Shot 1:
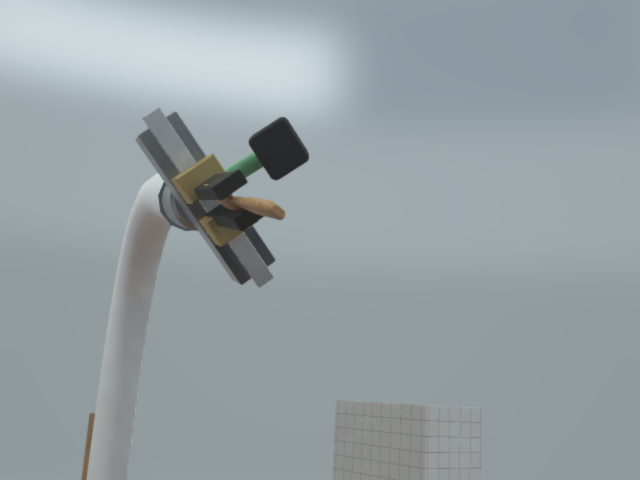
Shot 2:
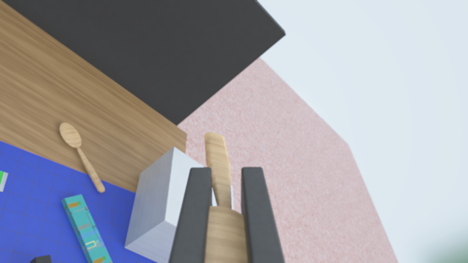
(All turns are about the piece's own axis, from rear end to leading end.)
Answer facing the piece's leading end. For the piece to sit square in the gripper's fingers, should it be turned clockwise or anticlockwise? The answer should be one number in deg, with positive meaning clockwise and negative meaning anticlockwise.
20

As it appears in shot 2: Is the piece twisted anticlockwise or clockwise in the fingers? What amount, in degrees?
Clockwise, 20°

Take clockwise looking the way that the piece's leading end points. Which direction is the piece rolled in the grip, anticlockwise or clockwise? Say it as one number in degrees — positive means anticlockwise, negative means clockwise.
-20
